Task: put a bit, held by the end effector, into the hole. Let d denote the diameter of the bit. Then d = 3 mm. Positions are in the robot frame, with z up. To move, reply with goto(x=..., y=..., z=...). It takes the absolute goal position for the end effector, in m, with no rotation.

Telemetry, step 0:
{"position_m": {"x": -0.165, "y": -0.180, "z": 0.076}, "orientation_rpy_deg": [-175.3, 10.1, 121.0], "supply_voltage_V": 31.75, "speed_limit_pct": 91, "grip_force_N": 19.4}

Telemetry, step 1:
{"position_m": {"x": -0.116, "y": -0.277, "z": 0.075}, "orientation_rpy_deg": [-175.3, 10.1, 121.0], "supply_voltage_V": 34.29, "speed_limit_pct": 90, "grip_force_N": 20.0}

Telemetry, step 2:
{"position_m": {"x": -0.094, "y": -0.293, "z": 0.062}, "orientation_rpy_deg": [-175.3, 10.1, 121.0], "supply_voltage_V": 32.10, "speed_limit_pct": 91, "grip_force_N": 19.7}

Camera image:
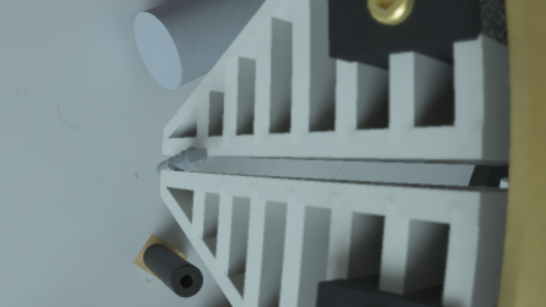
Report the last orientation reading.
[-175.3, 10.1, 121.0]

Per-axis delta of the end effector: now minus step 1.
{"x": 0.022, "y": -0.016, "z": -0.013}
